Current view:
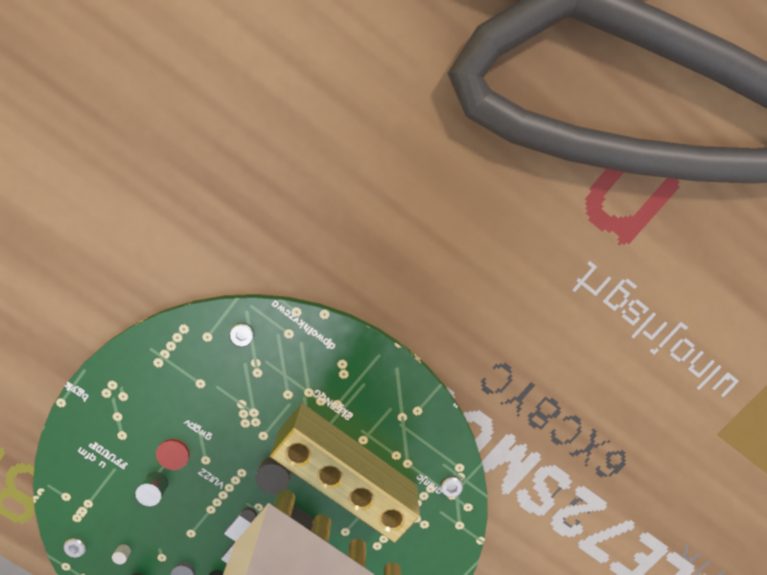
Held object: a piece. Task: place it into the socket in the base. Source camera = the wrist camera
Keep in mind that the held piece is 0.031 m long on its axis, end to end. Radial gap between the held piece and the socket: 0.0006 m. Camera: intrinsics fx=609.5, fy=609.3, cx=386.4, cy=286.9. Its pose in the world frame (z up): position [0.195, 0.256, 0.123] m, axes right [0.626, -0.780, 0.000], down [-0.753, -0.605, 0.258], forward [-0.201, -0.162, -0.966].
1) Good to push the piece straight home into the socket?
Yes. It's lined up and straight, so slide it straight in.
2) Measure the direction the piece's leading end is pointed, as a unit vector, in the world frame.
[0.00, 0.00, -1.00]
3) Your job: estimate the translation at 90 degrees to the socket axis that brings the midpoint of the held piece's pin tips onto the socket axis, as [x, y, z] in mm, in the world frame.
[0.0, -0.1, 0.0]
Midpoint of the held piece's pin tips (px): (340, 534)
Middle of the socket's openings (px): (345, 488)
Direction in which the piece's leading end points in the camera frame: [0.00, -0.26, 0.97]
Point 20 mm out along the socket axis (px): (338, 555)
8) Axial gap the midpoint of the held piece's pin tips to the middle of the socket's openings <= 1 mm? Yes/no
No
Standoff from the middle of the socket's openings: 14.4 mm
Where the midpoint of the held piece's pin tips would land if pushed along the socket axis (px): (345, 487)
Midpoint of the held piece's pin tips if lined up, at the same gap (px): (340, 534)
